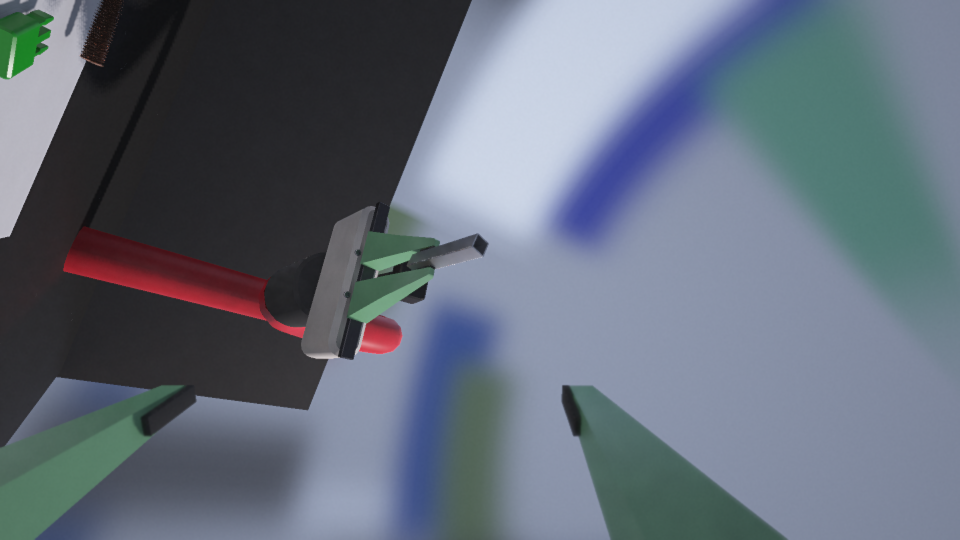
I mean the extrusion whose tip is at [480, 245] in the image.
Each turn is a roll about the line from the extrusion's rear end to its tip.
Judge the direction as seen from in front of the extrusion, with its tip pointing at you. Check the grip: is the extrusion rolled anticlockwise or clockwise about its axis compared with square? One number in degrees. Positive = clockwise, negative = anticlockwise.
16
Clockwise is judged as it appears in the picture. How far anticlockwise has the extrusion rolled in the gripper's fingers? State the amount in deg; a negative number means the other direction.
-16
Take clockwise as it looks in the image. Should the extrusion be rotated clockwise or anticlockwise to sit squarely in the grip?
Anticlockwise
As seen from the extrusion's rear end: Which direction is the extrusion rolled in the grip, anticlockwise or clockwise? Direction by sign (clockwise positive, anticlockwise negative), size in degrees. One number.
-16
